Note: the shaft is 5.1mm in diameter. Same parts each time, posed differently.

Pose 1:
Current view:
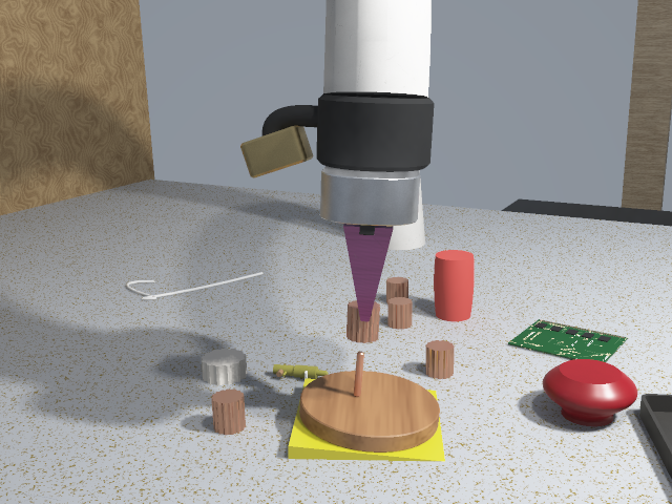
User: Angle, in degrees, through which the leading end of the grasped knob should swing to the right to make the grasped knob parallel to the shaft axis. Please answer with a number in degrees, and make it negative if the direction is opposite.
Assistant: -2.1
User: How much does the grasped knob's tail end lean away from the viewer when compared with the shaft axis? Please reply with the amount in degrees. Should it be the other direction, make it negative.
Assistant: +2.5

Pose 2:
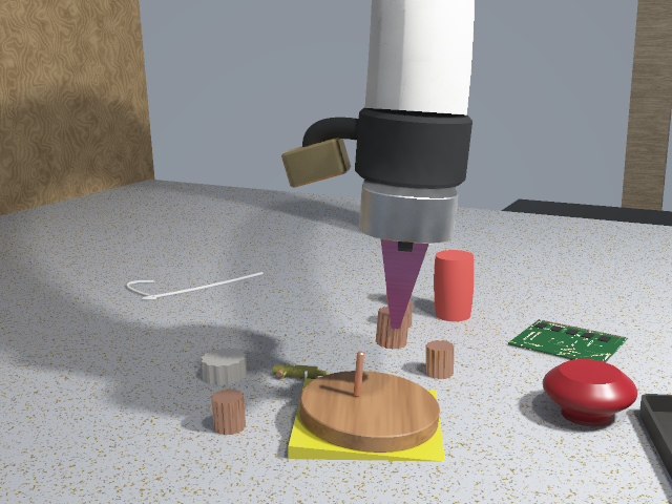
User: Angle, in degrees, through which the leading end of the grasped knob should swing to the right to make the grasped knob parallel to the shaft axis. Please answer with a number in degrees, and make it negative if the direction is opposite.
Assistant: 0.0
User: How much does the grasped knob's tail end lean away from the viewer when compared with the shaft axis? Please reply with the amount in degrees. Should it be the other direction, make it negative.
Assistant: 0.0

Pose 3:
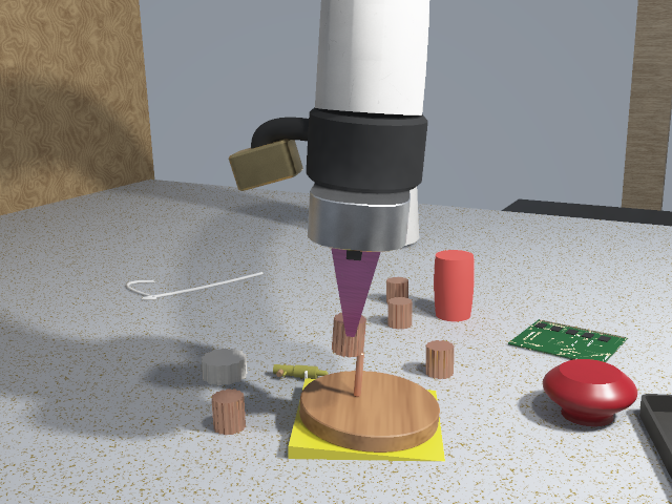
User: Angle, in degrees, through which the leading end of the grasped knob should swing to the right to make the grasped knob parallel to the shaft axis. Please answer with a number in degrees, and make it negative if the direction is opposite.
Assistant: -0.1
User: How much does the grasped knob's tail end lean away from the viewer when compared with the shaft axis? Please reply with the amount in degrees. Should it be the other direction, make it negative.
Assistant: -1.6

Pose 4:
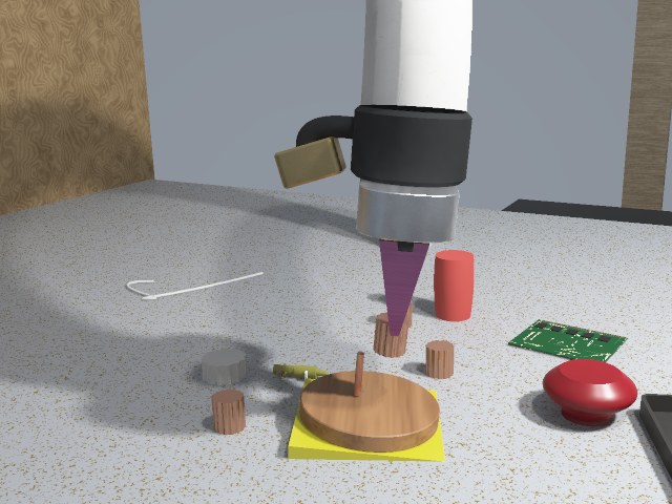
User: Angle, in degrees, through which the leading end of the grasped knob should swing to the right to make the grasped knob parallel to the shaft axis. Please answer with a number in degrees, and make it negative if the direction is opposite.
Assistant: +0.6
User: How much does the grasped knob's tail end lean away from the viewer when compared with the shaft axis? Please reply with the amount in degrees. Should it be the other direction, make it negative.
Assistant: -2.9

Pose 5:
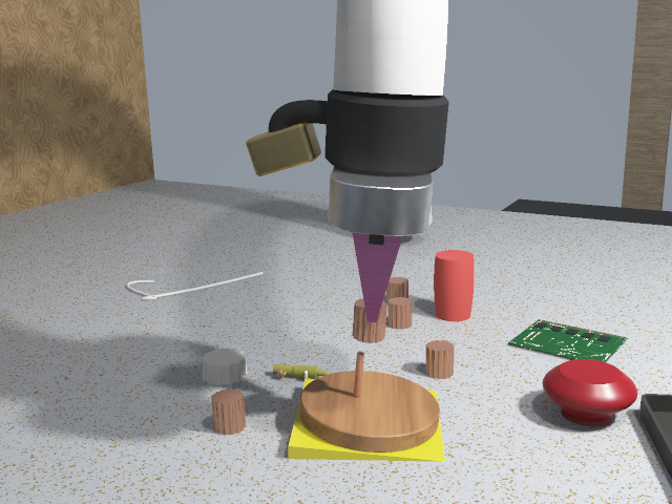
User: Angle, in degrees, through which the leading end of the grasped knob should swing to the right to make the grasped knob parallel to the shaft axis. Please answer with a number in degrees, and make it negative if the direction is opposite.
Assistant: -0.9
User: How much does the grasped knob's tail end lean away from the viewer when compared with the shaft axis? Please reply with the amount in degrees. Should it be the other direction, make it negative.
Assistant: -2.7

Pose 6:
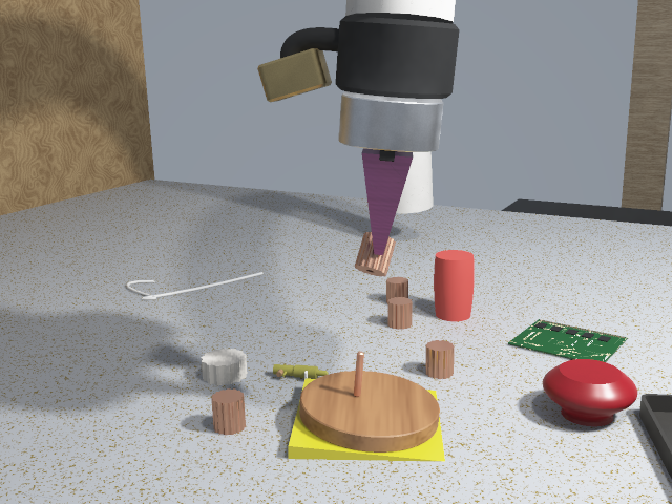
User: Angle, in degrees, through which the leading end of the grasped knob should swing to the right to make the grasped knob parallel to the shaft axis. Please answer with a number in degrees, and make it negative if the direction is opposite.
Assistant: +11.0
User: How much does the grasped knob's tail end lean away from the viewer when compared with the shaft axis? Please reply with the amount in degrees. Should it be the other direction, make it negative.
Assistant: +30.1

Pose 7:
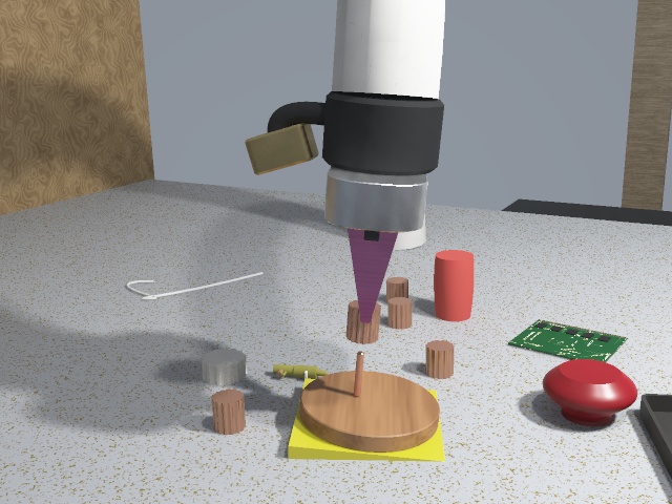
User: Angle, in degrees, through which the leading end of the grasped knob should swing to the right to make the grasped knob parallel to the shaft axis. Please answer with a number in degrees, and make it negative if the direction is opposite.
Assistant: 0.0
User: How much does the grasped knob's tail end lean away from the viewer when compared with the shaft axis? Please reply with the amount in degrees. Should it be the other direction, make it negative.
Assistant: 0.0

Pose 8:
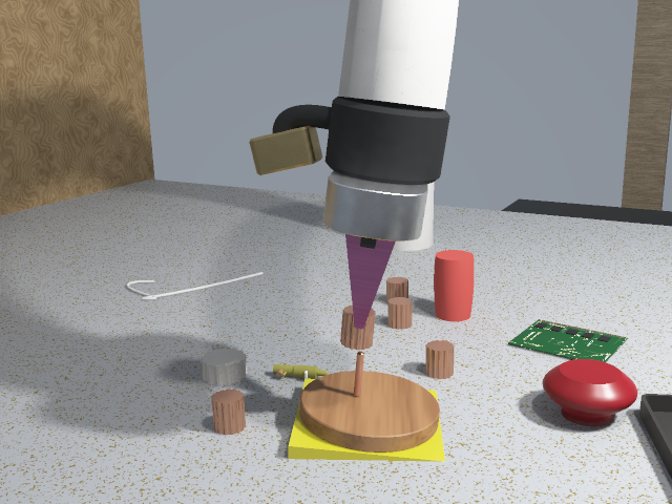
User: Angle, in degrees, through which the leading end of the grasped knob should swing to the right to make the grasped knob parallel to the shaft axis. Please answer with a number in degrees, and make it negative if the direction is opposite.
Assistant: +0.3
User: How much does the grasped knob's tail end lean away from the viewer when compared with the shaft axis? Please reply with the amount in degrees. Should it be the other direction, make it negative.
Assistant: -2.0
